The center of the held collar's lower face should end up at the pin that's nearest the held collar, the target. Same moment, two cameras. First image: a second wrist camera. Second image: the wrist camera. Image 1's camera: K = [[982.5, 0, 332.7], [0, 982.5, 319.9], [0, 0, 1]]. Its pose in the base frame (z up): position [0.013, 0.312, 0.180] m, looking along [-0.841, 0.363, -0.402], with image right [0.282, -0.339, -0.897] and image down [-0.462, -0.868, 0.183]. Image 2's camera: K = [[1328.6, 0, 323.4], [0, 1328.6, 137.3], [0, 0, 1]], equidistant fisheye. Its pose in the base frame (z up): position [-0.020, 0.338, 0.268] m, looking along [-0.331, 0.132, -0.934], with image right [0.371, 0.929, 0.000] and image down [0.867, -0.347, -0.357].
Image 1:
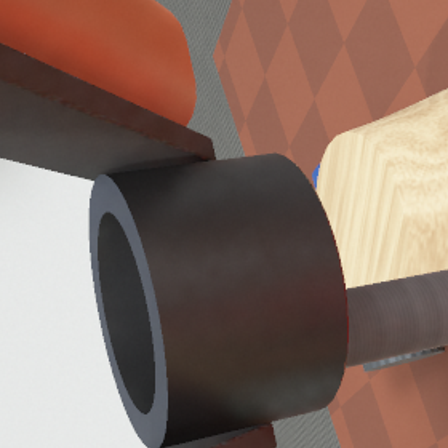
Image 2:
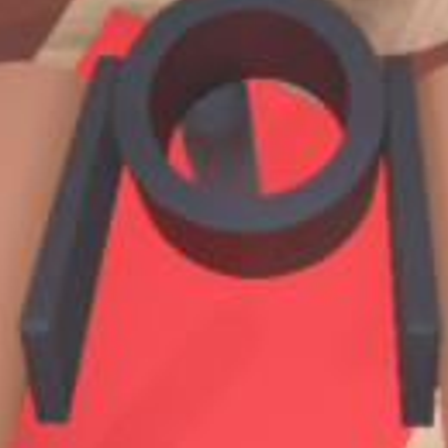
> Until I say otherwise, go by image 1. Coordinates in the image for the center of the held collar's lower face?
(291, 283)

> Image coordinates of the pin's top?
(277, 342)

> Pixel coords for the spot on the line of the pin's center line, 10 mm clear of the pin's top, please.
(180, 362)

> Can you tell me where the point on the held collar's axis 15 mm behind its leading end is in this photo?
(132, 312)

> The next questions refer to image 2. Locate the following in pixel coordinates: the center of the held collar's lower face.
(257, 161)

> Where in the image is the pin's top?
(209, 92)

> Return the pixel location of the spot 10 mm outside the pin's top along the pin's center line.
(200, 50)

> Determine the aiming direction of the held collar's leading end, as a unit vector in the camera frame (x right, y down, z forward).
[0.00, 0.36, 0.93]

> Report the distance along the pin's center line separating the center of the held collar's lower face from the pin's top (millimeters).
0.2 mm

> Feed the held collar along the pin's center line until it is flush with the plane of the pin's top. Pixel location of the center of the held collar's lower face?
(257, 162)

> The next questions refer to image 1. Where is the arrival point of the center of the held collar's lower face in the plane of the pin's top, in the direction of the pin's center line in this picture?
(293, 282)

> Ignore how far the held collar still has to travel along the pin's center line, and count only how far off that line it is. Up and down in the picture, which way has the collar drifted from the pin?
Up

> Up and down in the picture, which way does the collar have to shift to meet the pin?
Down

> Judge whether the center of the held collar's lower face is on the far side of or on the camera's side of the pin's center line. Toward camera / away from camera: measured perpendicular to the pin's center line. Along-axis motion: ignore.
Camera's side
